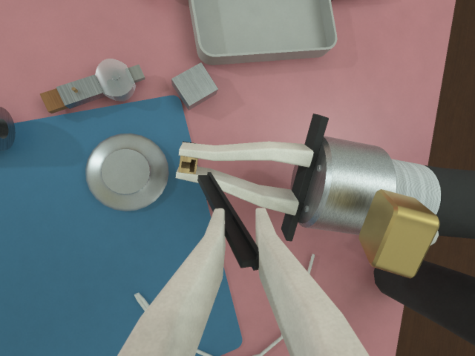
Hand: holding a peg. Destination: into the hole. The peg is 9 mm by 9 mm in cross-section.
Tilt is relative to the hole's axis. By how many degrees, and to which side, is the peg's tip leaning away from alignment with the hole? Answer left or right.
10.9 degrees, left
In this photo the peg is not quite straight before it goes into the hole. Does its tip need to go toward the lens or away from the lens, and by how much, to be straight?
Away from the lens, 5.0°
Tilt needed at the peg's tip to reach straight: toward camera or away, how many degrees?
Away, 5.0°
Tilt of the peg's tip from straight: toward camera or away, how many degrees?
Toward, 5.0°
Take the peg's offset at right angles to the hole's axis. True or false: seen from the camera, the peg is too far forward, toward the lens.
False
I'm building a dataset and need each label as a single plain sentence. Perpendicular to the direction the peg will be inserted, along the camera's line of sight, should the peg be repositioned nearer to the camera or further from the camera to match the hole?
It should be repositioned nearer to the camera.
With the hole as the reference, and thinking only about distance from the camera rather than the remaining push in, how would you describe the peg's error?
Further from the camera than the target
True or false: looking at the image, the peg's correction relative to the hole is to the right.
False
